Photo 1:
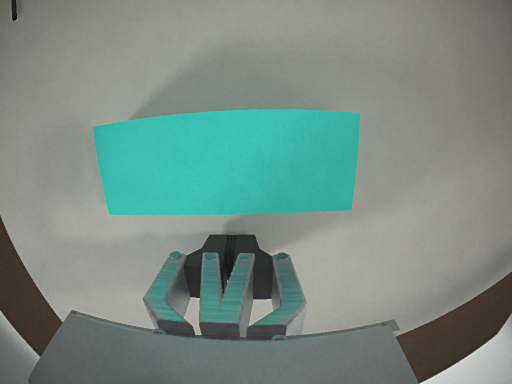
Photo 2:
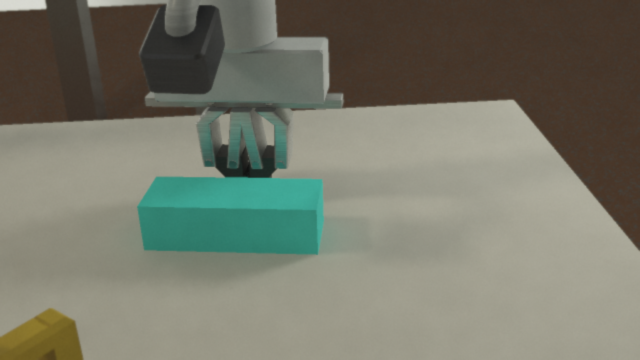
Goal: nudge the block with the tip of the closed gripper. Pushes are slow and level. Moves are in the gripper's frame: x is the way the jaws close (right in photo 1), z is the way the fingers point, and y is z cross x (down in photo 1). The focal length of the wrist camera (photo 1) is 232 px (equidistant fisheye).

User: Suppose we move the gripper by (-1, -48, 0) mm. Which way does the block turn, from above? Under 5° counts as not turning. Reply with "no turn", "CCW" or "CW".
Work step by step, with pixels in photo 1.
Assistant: The push goes from (232, 250) to (226, 157).
In photo 1, it goes mostly up.
The center of mass is at (223, 157). Projected to the push's height, it's at (226, 153).
The push's line passes through the center of mass.
Pushing up, through the center of mass, slides it with almost no turn.
Answer: no turn
